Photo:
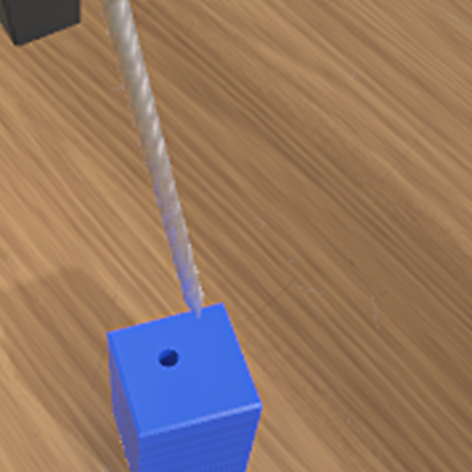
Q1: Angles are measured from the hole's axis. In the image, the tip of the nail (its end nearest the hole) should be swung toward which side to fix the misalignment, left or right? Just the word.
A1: left

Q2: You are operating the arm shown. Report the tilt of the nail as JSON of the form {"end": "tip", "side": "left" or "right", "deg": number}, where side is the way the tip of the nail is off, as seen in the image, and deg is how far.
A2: {"end": "tip", "side": "right", "deg": 13}

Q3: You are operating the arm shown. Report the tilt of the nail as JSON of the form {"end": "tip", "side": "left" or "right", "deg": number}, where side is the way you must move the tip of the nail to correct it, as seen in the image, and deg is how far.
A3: {"end": "tip", "side": "left", "deg": 13}

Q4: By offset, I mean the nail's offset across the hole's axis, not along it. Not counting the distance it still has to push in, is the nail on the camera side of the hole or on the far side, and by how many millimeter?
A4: On the far side, 2.1 mm.

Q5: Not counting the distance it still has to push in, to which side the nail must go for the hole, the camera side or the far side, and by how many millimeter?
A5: To the camera side, 2.1 mm.

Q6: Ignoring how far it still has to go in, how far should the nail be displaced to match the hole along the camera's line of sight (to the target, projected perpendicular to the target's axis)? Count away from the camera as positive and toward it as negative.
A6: -2.1 mm

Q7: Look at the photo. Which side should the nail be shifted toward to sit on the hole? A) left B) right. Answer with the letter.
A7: A

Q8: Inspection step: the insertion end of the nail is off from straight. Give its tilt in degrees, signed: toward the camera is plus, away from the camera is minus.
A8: 2°

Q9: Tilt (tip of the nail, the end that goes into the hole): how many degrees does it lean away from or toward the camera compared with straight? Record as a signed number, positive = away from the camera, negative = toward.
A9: -2°

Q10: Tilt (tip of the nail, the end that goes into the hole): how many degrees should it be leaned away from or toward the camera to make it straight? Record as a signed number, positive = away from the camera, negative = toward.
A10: 2°
